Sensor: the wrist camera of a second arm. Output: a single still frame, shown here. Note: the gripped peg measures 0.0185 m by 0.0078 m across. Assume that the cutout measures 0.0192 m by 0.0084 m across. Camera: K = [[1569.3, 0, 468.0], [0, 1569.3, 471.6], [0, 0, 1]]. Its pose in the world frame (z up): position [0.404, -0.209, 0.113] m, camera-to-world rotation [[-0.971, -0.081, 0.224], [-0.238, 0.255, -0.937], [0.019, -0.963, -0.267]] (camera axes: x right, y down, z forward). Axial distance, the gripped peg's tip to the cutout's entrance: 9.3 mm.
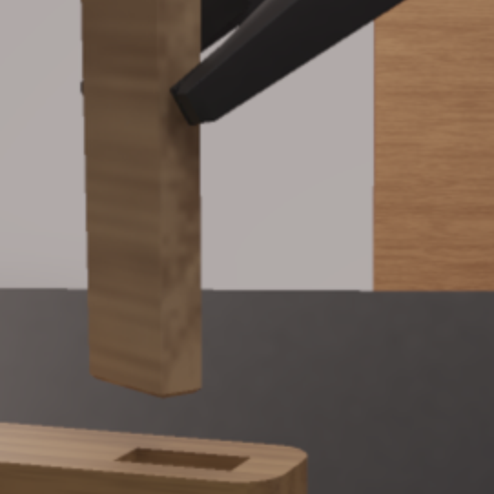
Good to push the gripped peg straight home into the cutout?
Not yet. Roll the gripped peg 28.7 degrees counterclockwise, as seen from its top. Shift the gripped peg 5.4 mm right and 10.5 mm towards the camera. Then slide it straight in.
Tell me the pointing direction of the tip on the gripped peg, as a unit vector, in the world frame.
[0.02, 0.00, -1.00]
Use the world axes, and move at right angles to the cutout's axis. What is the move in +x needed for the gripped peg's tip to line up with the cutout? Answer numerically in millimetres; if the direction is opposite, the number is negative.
-9.3
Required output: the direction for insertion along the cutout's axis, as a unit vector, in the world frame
[0.00, 0.00, -1.00]
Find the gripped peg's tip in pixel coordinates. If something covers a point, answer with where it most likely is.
[145, 385]
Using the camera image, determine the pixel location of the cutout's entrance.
[182, 459]
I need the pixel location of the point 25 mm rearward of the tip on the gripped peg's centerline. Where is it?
[142, 225]
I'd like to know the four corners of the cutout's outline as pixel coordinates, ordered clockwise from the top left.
[112, 460], [136, 447], [251, 457], [231, 471]
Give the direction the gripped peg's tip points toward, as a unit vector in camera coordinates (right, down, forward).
[-0.04, 0.96, 0.27]
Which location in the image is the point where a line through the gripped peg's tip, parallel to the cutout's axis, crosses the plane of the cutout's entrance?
[147, 443]
